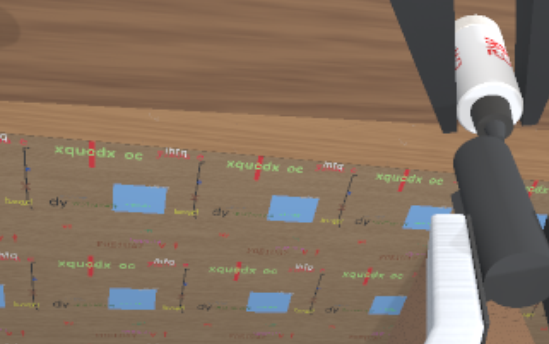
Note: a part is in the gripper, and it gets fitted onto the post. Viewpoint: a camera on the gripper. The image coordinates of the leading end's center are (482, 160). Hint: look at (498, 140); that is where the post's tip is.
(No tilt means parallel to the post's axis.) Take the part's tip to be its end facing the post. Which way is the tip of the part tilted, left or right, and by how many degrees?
Left, 3.5 degrees

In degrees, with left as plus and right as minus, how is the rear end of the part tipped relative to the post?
-3.5°

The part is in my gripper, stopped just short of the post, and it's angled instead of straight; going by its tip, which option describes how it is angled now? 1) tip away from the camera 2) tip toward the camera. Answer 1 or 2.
1

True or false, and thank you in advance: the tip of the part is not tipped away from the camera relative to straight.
False
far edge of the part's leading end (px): (488, 182)
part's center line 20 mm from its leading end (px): (498, 209)
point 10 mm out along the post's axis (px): (504, 166)
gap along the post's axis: 7.3 mm
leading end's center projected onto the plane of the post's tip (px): (478, 141)
